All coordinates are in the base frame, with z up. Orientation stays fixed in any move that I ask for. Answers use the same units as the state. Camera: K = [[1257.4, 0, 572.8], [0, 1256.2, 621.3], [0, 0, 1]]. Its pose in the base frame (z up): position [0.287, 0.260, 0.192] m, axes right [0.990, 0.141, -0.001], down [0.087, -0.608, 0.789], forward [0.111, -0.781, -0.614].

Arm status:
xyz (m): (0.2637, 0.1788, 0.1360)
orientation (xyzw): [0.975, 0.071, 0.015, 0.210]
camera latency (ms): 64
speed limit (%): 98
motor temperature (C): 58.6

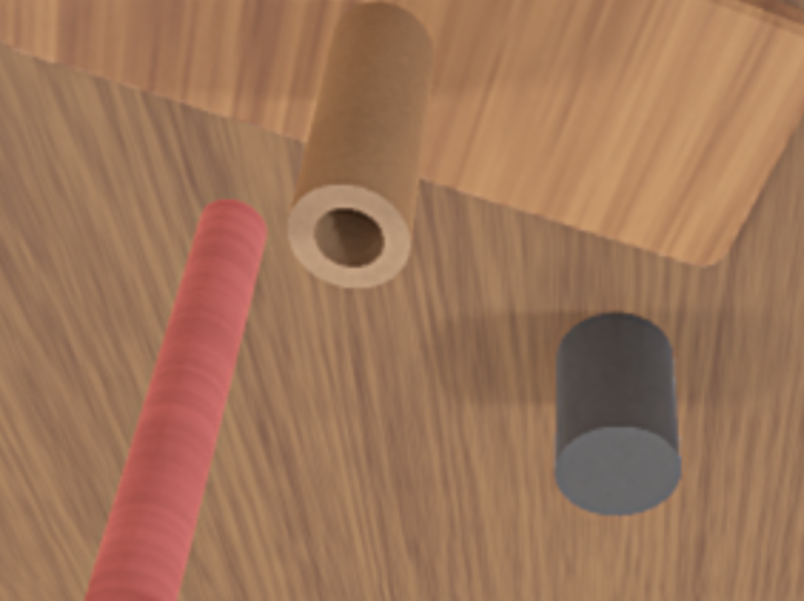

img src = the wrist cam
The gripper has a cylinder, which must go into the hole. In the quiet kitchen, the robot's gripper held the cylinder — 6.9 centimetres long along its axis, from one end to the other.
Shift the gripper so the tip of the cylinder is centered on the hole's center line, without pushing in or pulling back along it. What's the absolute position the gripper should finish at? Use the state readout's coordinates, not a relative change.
(0.2752, 0.1781, 0.1360)

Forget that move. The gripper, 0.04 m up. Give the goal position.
(0.2637, 0.1788, 0.1760)
